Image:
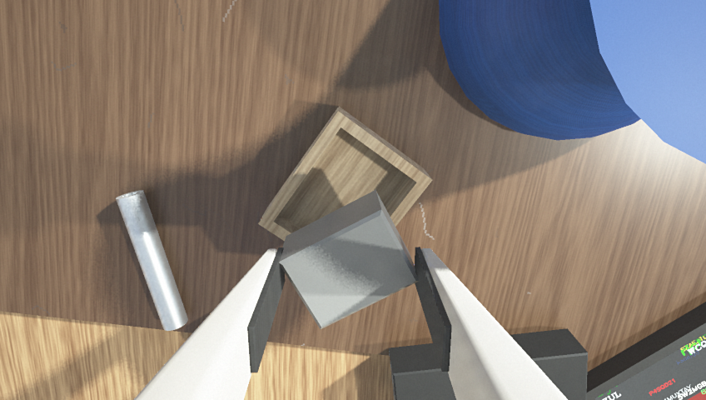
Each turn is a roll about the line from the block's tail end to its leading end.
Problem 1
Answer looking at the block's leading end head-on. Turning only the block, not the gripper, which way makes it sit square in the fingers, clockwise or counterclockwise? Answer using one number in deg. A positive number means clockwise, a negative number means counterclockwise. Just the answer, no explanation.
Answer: -28
